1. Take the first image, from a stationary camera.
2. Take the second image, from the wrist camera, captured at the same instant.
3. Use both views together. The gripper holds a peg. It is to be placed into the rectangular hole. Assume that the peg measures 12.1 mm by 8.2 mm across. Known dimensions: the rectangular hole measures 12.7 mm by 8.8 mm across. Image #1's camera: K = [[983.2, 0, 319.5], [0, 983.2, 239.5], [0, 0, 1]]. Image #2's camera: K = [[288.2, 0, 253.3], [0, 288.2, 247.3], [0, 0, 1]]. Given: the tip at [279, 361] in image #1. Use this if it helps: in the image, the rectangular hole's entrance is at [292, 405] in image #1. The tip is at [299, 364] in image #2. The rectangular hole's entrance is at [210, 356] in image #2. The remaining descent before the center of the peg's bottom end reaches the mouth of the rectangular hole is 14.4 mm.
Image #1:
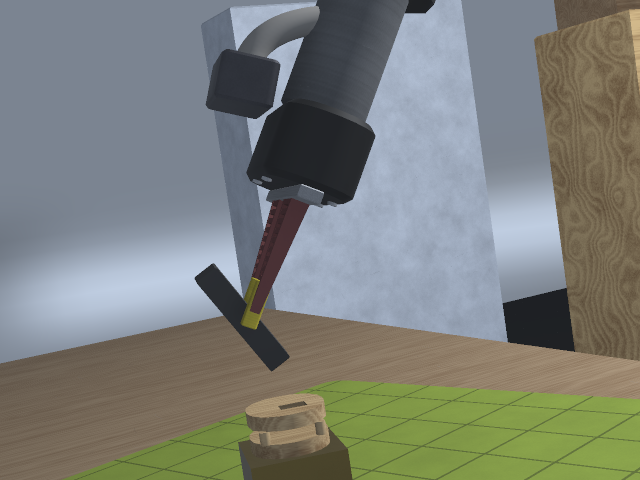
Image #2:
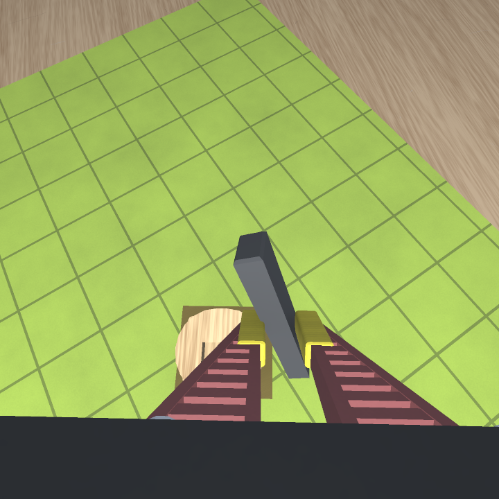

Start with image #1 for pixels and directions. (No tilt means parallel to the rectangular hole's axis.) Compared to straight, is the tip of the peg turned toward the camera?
No
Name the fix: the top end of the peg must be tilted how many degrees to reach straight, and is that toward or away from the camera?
23.0 degrees away from the camera
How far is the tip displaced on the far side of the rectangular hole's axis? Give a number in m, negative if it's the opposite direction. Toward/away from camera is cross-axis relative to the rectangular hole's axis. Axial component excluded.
0.0385
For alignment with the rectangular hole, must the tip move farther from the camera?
no
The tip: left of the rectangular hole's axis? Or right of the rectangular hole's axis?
left
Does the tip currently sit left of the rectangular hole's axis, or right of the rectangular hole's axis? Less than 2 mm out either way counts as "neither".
left
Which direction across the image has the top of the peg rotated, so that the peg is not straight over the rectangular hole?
Left
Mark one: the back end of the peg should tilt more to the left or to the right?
right
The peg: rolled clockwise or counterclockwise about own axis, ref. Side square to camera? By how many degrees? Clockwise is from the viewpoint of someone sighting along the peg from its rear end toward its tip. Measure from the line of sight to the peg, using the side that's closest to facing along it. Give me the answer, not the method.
clockwise, 3.6 degrees
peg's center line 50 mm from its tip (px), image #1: [222, 293]
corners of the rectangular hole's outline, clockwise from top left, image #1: [278, 406], [303, 401], [307, 404], [280, 409]
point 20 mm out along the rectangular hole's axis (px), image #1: [286, 364]
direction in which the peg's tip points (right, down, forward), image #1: [0.54, 0.72, 0.43]
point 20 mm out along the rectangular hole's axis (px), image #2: [202, 357]
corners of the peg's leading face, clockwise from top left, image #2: [291, 352], [306, 351], [307, 376], [291, 377]
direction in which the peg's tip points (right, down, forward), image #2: [0.30, 0.74, 0.60]
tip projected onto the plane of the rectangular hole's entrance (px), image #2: [295, 363]
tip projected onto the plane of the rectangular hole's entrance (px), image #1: [283, 389]
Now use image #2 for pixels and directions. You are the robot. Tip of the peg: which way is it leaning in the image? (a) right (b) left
a
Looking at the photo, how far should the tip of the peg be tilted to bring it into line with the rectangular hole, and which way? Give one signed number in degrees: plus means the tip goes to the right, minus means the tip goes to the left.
-16.1°
